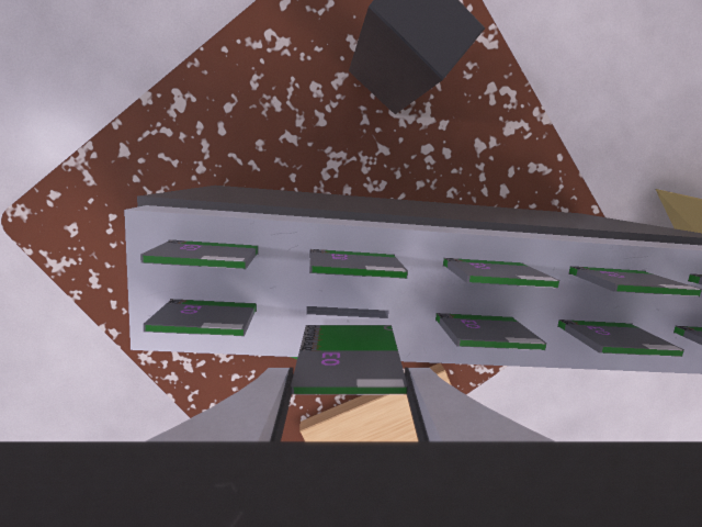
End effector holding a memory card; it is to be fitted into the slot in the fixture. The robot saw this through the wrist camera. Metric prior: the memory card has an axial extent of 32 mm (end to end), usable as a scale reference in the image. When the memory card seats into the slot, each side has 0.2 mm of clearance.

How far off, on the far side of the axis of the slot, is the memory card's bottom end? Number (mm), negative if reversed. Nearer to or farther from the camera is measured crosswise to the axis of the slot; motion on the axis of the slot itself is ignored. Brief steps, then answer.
Leading end at (348, 327), slot at (347, 312)
Gap along the axis ≈ 7.1 mm
Pushed straight in, it lands at (346, 319)
Its miss has a component of 6.4 px to the far side
Scale that way ≈ 3.17 px/mm
Offset = 6.4 / 3.17 = 2.0 mm
Answer: 2.0
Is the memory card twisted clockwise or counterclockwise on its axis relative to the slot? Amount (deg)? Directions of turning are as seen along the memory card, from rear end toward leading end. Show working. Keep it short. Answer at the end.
Across its leading end, its midline runs from (305, 327) to (391, 327)
Matched to the slot, that would run from (305, 324) to (391, 331)
So it's rolled about 5° counterclockwise
Answer: Counterclockwise, 5°
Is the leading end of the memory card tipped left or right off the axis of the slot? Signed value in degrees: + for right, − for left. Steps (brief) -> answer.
Leading end at (348, 327)
30 mm back along its center line: (349, 385)
If it were straight, that would be at (359, 381)
The difference has a component of 10.6 px left
At about 4.76 px/mm, that's 10.6 / 4.76 = 2.2 mm
Its rear end leans asin(2.2 / 30) = 4° that way, so its leading end points right
Answer: 4
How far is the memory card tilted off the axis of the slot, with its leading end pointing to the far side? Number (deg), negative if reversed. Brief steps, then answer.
Leading end at (348, 327)
30 mm back along its center line: (349, 385)
If it were straight, that would be at (359, 381)
The difference has a component of 2.4 px to the far side
At about 4.3 px/mm, that's 2.4 / 4.3 = 0.6 mm
Its rear end leans asin(0.6 / 30) = 1° that way, so its leading end points to the near side
Answer: -1
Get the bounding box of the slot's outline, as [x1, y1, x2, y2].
[306, 306, 388, 318]
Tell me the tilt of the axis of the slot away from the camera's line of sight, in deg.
20°
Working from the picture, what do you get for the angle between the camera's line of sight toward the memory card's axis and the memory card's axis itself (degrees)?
24°
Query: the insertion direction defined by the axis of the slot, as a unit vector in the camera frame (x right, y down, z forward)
[-0.07, -0.24, 0.97]
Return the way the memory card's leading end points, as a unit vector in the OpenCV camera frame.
[0.00, -0.27, 0.96]
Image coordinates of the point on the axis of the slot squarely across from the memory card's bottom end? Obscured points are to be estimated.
(349, 320)
